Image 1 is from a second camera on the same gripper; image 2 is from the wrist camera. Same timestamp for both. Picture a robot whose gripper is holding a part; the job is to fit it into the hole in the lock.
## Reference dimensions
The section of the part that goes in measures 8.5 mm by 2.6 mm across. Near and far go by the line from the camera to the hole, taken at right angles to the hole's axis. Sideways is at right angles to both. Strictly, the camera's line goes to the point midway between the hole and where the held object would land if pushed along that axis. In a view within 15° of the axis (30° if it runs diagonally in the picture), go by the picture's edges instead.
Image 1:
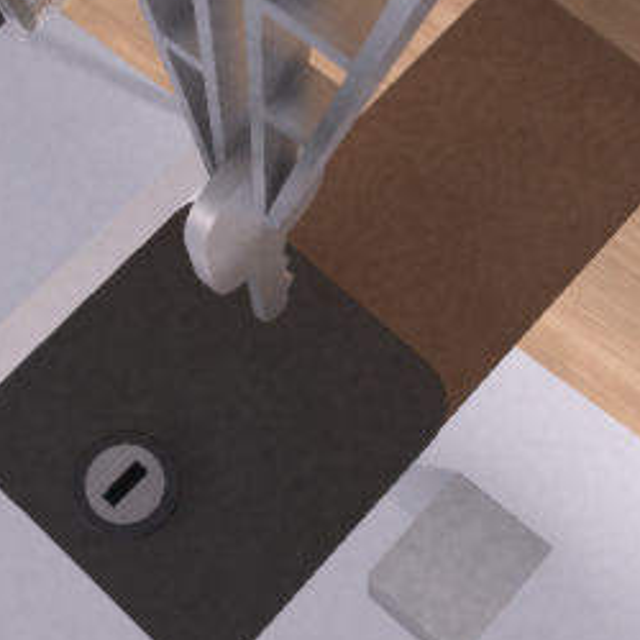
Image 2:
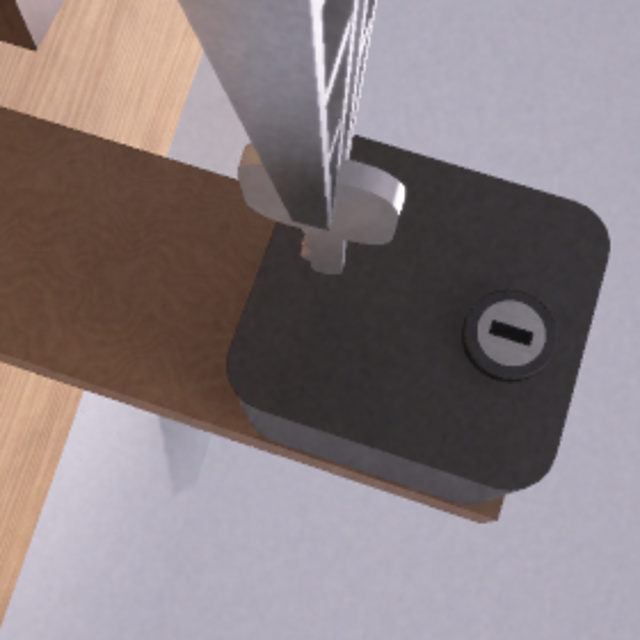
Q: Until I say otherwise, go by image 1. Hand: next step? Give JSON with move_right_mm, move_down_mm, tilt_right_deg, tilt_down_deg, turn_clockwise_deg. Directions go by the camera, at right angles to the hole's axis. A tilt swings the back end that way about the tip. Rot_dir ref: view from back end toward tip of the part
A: {"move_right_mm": -27.7, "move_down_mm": 31.6, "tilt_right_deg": 5, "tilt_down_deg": 3, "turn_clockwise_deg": 3}
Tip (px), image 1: (276, 307)
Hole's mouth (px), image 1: (125, 483)
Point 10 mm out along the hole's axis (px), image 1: (116, 476)
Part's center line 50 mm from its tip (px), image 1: (253, 165)
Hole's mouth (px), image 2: (511, 333)
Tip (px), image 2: (322, 266)
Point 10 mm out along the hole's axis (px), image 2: (523, 319)
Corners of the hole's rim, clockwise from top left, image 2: (492, 319), (534, 332), (530, 347), (488, 333)
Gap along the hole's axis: 7 mm
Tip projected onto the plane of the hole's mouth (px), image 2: (322, 278)
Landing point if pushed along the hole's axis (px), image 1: (275, 319)
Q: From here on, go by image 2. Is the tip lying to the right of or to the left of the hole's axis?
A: Left
